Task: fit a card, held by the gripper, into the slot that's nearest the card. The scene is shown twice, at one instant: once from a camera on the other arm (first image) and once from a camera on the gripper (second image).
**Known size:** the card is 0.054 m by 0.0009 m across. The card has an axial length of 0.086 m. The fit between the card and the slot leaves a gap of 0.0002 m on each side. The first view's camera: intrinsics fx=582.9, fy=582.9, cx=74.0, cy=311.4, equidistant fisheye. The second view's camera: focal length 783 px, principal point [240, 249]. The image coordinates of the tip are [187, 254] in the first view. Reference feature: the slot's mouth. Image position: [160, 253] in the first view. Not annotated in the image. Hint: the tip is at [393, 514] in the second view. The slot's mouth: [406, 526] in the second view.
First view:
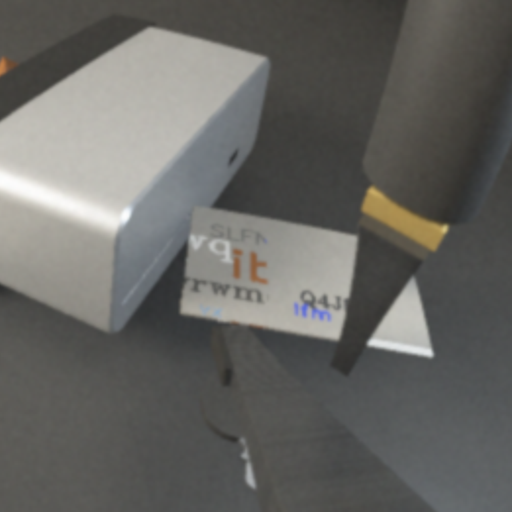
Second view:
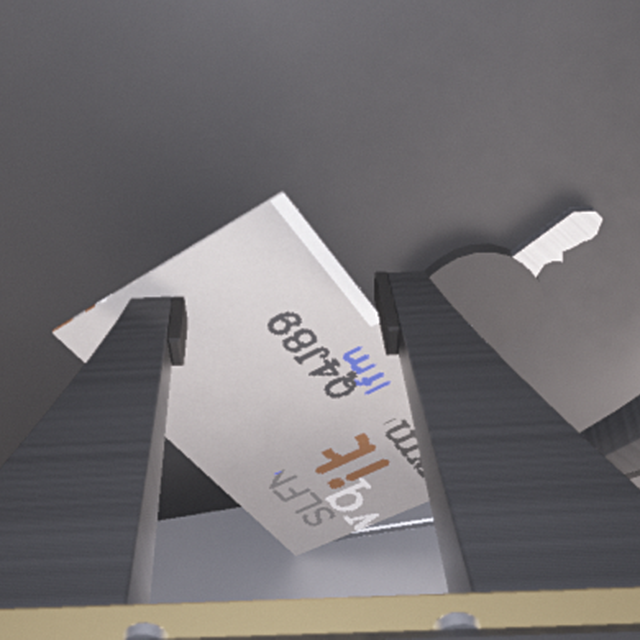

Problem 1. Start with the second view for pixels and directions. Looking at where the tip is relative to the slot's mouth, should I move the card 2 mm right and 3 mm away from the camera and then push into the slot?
No. Tilt the card's back end 19° right and 3° toward the camera, pivoting on its tip. Then make that move, and push it straight in.
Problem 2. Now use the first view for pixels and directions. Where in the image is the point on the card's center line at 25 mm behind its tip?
[259, 266]
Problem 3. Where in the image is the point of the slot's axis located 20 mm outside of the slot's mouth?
[213, 275]
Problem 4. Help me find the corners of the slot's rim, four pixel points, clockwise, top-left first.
[190, 213], [189, 216], [124, 302], [124, 299]
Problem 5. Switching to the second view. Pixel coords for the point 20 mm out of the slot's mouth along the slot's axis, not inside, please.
[391, 473]
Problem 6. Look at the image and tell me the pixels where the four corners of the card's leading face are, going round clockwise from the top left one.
[300, 551], [494, 470], [496, 473], [301, 554]
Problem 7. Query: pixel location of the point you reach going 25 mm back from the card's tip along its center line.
[336, 453]
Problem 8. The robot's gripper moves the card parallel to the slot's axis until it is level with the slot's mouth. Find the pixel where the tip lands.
[400, 537]
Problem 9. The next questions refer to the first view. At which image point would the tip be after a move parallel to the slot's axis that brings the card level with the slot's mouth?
[163, 244]
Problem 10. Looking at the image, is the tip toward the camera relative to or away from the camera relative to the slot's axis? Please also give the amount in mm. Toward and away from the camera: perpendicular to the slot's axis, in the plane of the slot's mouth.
toward, 1 mm
